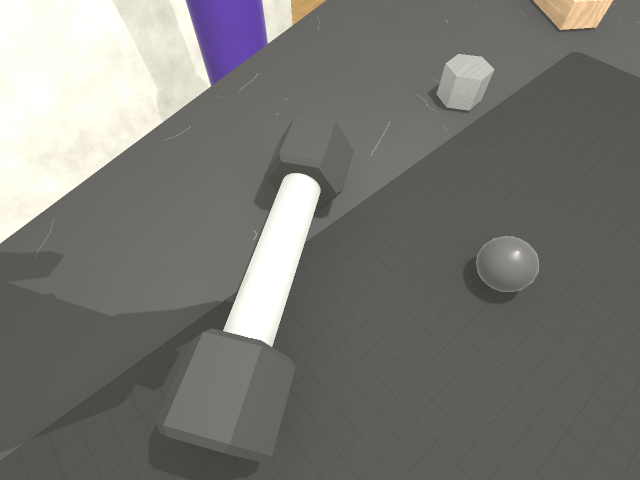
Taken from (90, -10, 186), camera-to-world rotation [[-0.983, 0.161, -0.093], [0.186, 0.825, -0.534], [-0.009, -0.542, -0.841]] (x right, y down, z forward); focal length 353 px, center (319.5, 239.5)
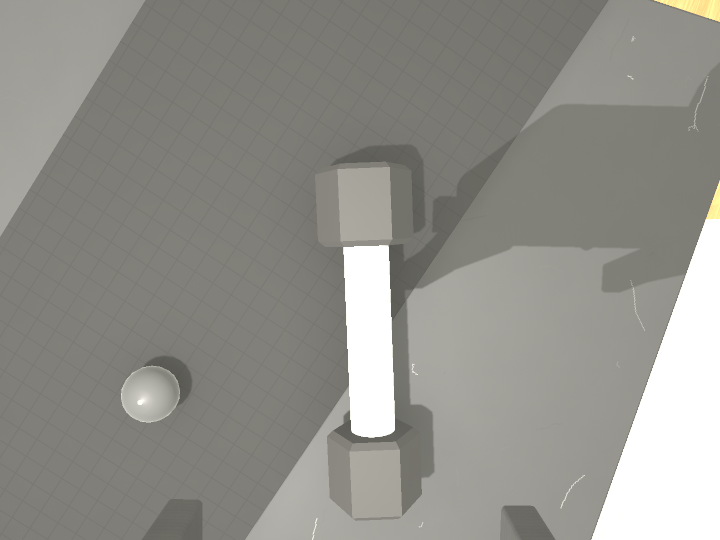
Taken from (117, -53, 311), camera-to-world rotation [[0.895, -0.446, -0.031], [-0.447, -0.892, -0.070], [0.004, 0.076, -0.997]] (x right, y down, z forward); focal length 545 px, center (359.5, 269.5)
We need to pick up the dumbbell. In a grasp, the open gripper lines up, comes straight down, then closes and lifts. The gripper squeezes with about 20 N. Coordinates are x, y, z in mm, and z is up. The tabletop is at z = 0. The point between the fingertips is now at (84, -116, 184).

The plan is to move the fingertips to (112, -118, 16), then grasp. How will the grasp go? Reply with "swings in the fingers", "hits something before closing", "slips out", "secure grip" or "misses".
secure grip
